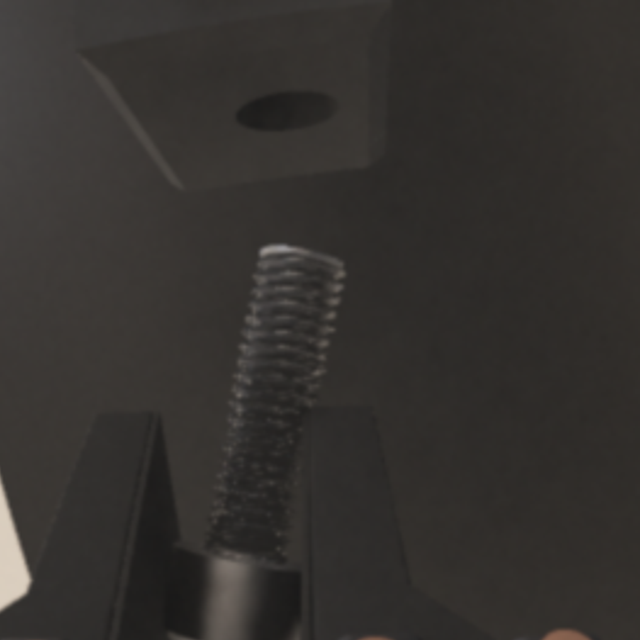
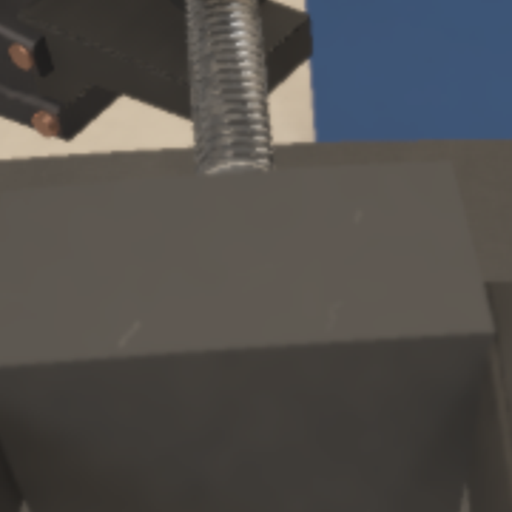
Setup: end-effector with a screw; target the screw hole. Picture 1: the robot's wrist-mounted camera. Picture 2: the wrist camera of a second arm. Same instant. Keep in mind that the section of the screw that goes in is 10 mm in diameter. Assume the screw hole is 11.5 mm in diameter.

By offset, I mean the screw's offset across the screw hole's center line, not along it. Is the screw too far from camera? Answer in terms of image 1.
Yes
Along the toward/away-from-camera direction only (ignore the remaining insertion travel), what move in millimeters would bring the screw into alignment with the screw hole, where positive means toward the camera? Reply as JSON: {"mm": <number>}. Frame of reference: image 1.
{"mm": 4.1}
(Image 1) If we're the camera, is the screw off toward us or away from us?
away from us
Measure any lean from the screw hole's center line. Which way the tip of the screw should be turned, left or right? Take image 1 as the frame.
It should be turned to the left.
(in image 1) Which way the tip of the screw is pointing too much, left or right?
It points too much to the right.
